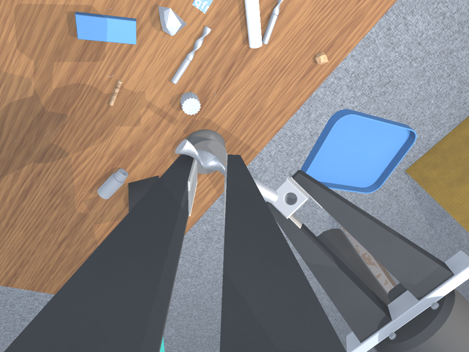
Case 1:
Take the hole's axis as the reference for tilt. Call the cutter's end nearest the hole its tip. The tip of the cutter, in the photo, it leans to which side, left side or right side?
right

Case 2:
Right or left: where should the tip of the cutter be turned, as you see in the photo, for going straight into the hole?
left

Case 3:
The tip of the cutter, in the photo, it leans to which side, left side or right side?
right

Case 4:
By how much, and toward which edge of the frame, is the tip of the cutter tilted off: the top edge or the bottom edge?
25.6° toward the bottom edge

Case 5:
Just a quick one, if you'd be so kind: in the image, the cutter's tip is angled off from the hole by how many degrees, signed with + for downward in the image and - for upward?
+25.6°

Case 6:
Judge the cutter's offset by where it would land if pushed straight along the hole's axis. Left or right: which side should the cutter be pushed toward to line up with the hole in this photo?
right

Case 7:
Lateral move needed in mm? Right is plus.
8 mm

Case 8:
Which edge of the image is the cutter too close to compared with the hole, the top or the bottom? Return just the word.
top
